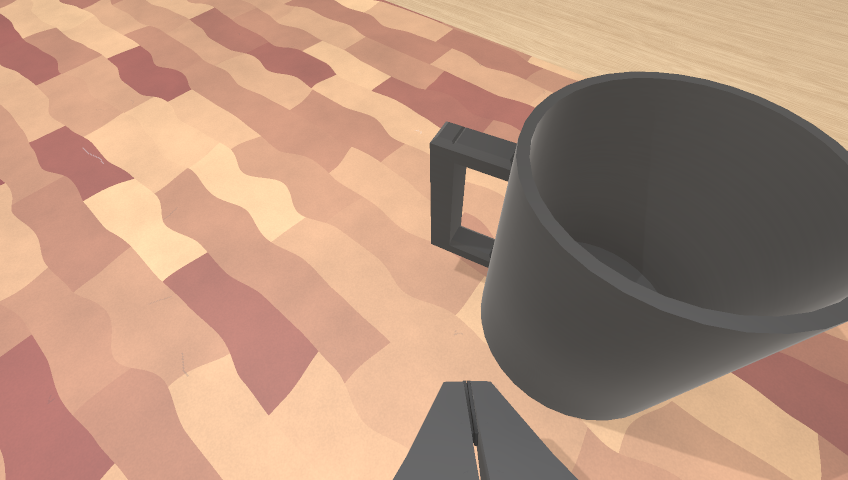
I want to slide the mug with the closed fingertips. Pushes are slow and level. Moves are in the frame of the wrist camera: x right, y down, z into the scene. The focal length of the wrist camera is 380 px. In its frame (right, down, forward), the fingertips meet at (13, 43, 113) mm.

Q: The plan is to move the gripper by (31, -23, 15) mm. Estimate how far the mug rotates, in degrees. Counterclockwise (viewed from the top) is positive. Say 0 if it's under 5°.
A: 0
